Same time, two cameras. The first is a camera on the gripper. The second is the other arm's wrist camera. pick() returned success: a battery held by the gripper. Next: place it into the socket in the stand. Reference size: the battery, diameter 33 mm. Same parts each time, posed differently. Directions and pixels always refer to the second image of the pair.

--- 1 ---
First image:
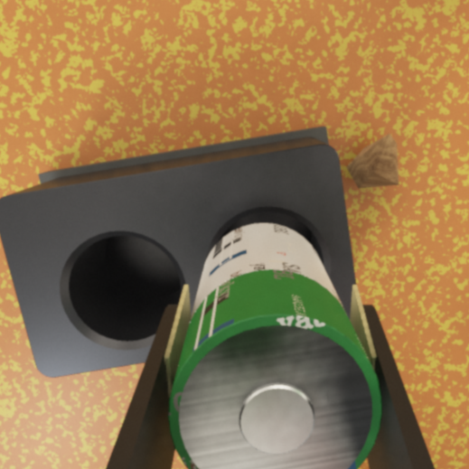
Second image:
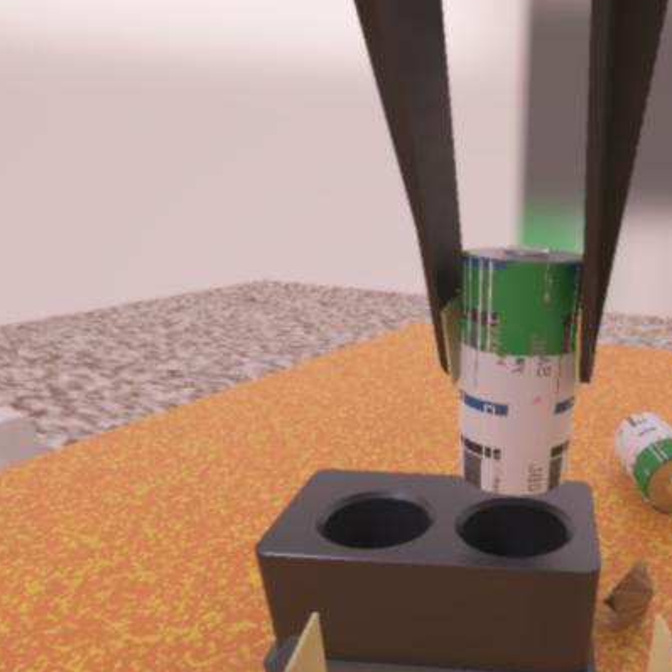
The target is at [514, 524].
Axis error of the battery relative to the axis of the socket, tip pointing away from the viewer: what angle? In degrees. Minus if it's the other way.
0.4
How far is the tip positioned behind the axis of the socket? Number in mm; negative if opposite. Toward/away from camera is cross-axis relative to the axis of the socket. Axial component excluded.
2.1
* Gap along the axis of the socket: 17.9 mm

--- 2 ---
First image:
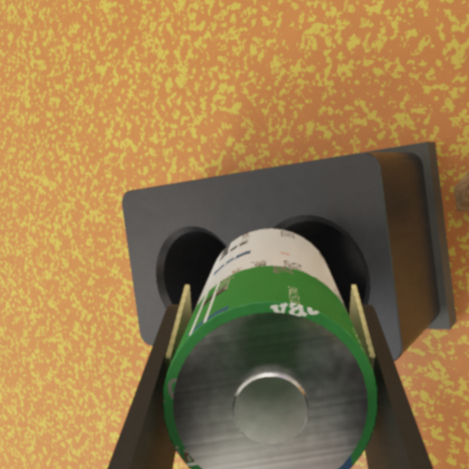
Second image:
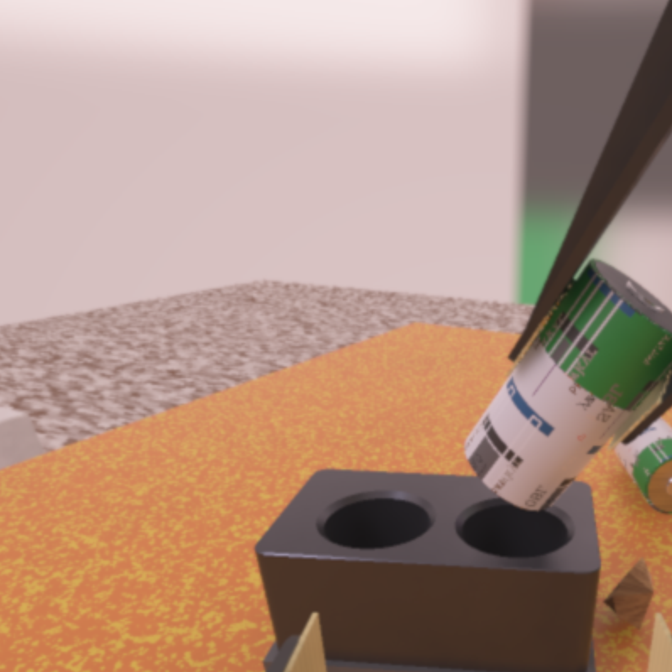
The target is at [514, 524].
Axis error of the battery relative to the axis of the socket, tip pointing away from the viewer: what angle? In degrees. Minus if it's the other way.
8.7
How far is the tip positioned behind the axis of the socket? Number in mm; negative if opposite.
1.4
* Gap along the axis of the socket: 18.3 mm

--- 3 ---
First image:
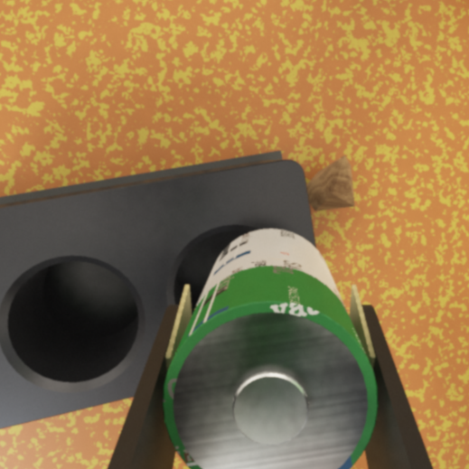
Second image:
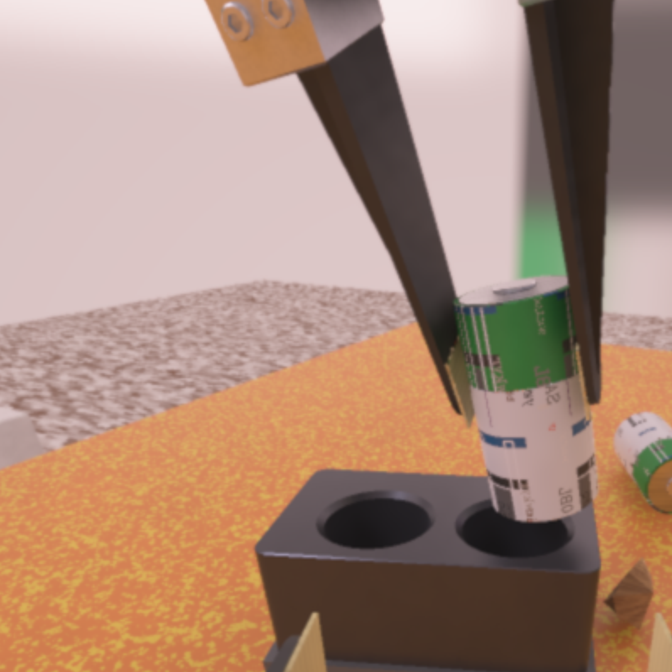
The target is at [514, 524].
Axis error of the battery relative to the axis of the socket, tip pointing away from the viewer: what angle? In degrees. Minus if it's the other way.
1.1
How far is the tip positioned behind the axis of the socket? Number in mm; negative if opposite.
1.4
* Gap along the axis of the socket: 10.7 mm

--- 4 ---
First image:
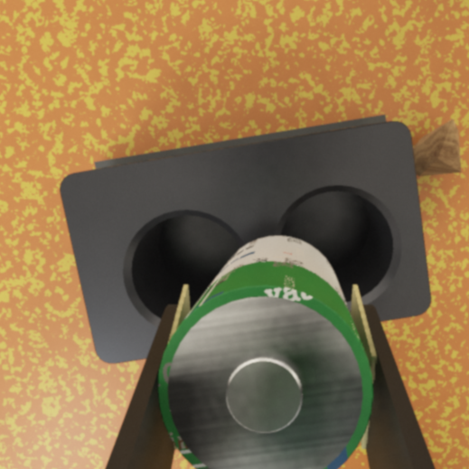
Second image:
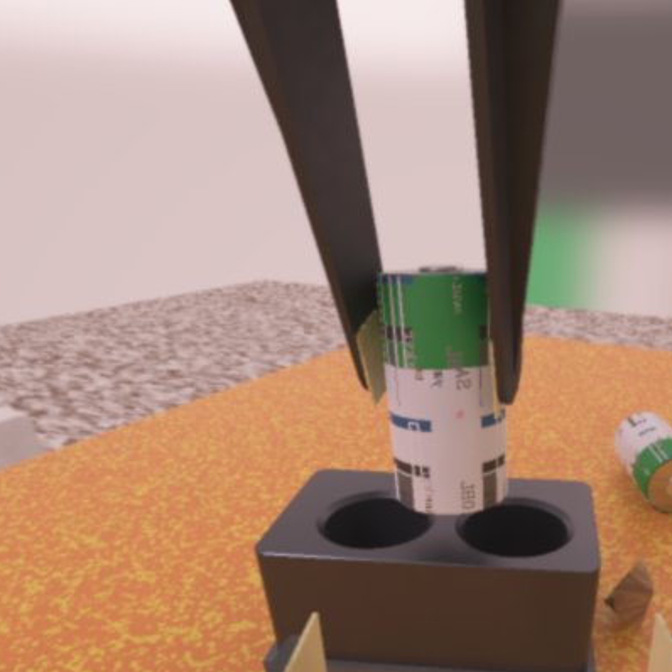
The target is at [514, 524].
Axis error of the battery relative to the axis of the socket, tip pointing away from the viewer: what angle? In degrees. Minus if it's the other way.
-4.5
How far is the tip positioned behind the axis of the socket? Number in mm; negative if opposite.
-4.9
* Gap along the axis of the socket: 14.1 mm

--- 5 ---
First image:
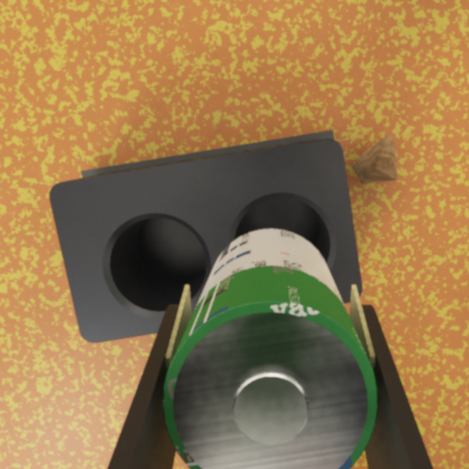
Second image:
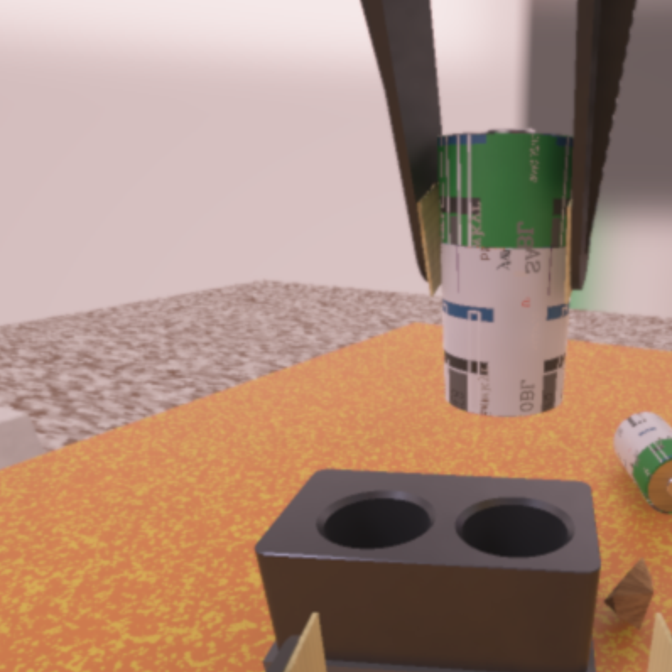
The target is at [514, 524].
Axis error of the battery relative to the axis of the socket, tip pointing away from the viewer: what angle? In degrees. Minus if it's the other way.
0.0
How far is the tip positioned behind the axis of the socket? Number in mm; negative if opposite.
-1.5
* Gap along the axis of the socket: 42.3 mm

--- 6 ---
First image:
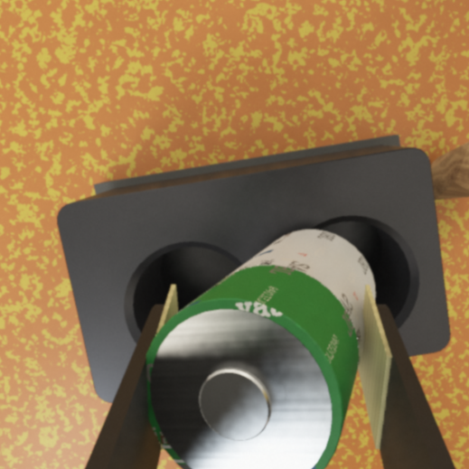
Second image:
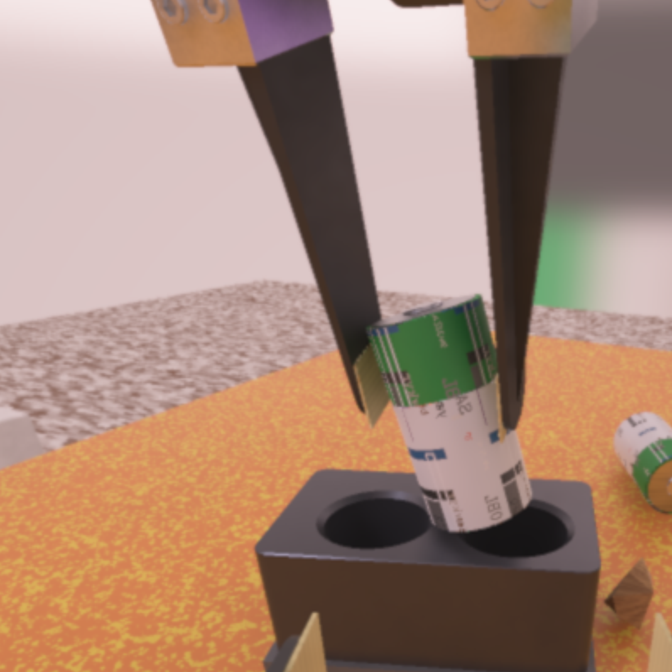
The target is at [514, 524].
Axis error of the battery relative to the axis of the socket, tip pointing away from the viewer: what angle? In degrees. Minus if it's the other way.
-3.7
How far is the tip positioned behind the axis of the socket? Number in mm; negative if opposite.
2.3
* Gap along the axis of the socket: 5.3 mm
